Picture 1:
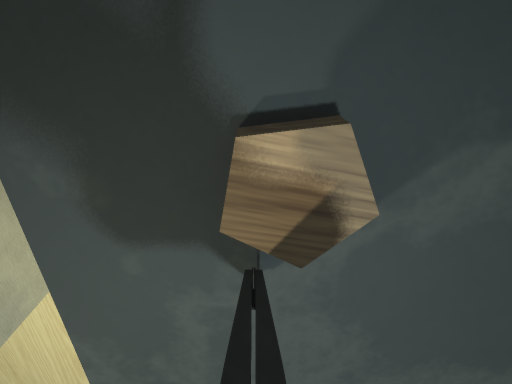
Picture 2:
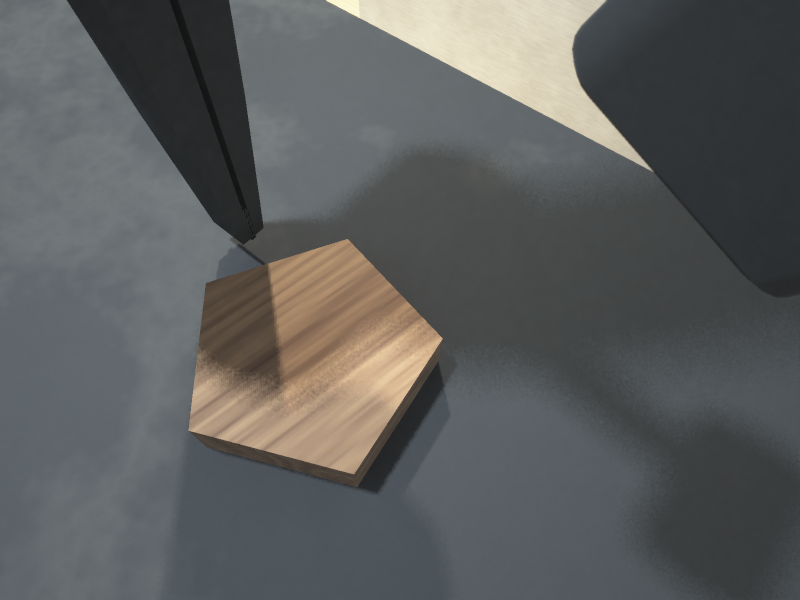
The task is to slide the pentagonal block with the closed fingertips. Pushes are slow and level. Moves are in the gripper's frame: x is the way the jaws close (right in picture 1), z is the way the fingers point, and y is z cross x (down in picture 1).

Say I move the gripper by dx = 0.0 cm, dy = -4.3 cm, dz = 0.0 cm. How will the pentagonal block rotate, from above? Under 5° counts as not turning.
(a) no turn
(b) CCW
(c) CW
c

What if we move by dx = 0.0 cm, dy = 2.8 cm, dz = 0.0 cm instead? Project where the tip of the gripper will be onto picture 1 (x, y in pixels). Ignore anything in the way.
(253, 311)

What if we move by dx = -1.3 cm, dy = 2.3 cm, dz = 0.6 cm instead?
(234, 299)

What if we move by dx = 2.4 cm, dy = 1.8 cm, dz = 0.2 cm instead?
(291, 297)

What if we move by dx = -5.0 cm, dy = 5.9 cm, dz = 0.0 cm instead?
(179, 344)
